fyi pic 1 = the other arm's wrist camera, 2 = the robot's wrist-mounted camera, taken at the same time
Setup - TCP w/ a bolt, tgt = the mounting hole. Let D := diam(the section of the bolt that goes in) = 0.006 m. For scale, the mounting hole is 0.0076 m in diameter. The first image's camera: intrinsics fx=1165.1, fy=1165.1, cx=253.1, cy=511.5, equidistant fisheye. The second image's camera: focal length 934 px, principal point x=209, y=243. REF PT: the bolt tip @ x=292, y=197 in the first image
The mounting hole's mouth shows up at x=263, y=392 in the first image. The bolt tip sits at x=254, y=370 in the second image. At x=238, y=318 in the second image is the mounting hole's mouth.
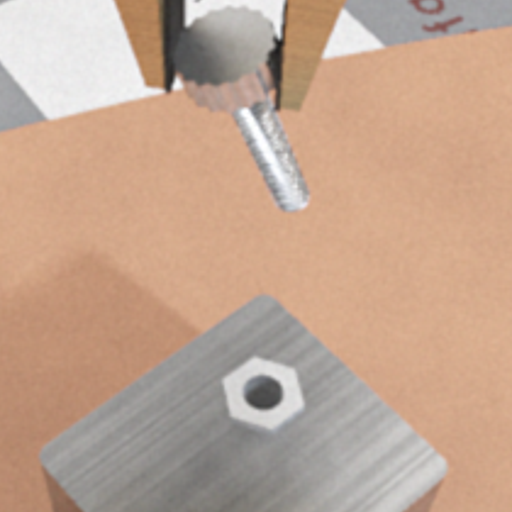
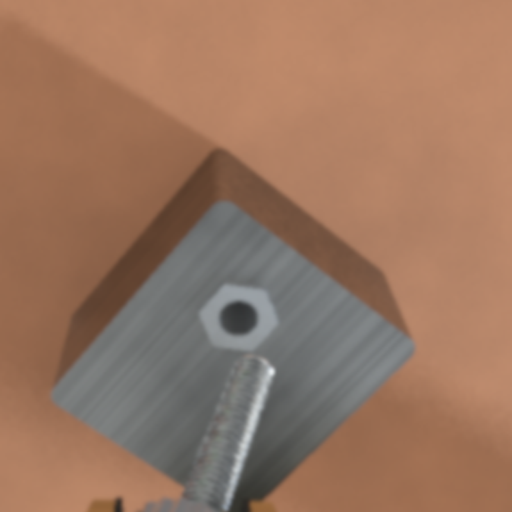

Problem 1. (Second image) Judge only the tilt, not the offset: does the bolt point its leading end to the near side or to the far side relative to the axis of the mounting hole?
near side
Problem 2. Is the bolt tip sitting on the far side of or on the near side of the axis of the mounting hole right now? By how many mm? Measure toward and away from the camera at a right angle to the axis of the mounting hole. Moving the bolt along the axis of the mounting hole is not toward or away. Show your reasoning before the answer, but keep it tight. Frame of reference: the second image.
The second image: leading end at x=254, y=370, mounting hole at x=238, y=318
The first image: leading end at x=292, y=197, mounting hole at x=263, y=392
Let g be the gap along the axis, d the offset away from the second image's camera, and s the offset to the right in the second image
s ≈ 1.7 mm
In the second image it looks 7.7 mm out along the axis: 0.47 g + 0.88 d - 0.01 s = 7.7
In the first image it looks 31.1 mm out along the axis: 0.52 g - 0.86 d + 0.03 s = 31.1
Solving: g = 39.4 mm, d = -12.3 mm
=> 12.3 mm to the near side
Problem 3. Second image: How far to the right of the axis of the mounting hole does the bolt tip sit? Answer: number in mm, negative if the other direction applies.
1.7
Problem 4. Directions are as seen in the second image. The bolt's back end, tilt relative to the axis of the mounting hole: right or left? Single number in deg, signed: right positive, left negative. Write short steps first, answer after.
Leading end at x=254, y=370
20 mm back along its center line: x=216, y=468
If it were straight, that would be at x=263, y=453
The difference has a component of 48.2 px left
At about 7.87 px/mm, that's 48.2 / 7.87 = 6.1 mm
Its back end leans asin(6.1 / 20) = 18° that way, so its leading end points right
=> -18
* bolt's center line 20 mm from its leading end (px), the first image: x=258, y=123
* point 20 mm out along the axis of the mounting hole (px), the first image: x=269, y=330
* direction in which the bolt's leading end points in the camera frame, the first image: [0.27, 0.31, 0.91]
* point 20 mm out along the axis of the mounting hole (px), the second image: x=243, y=374
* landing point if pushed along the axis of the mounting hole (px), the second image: x=242, y=258
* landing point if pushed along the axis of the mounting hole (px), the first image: x=276, y=335
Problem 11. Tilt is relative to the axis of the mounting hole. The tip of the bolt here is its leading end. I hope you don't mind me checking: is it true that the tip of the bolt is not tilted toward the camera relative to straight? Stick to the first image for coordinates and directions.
Yes
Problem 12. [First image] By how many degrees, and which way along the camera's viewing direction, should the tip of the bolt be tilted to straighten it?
8° toward the camera
